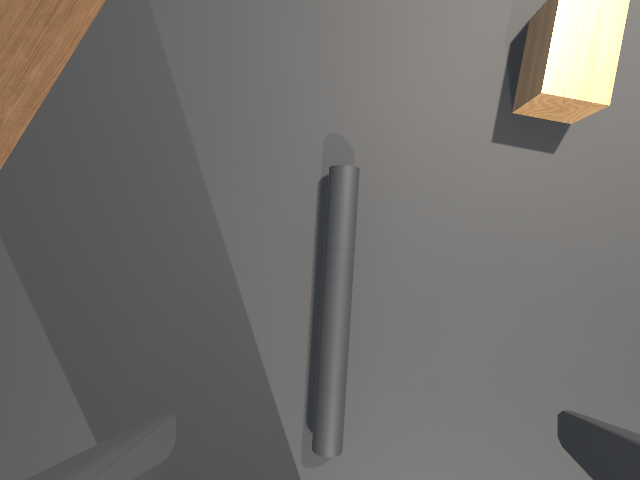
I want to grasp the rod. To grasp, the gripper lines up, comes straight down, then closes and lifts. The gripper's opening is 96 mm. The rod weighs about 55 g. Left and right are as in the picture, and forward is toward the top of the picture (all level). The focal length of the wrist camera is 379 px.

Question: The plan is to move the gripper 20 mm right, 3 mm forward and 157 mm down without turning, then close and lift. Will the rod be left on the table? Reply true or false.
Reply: false
